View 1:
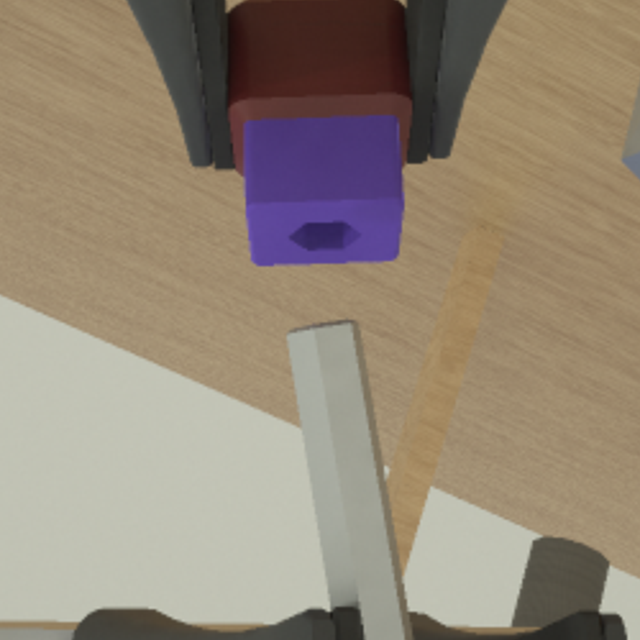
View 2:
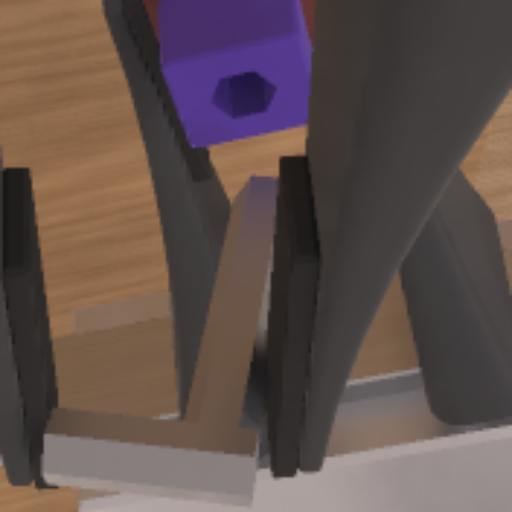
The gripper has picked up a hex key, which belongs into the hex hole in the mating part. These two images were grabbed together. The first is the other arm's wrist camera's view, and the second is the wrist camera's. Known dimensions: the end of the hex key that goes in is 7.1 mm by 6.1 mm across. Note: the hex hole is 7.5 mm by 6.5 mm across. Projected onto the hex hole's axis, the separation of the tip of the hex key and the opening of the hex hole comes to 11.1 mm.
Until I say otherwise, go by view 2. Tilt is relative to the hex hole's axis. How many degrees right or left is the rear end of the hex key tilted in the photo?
10° left.
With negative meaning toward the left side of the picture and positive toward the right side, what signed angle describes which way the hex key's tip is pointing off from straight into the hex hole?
+10°
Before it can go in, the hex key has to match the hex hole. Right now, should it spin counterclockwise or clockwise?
counterclockwise
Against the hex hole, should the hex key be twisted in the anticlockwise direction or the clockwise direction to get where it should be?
anticlockwise
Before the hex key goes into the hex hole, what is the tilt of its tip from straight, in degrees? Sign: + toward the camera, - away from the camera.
-17°
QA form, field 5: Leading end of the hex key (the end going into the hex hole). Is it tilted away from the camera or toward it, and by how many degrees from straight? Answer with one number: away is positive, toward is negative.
17°
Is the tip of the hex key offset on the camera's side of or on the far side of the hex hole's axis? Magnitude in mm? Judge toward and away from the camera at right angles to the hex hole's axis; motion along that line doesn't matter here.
Far side, 4.5 mm
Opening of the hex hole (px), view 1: (325, 236)
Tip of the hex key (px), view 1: (322, 324)
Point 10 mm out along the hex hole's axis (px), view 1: (329, 331)
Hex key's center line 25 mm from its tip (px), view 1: (368, 602)
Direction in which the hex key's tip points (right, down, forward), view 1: [-0.16, -0.97, 0.17]
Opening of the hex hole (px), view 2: (243, 95)
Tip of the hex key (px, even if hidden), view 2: (267, 198)
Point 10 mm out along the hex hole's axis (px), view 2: (250, 164)
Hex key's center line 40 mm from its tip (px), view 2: (218, 448)
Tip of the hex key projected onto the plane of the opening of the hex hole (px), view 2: (259, 122)
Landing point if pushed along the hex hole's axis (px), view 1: (317, 216)
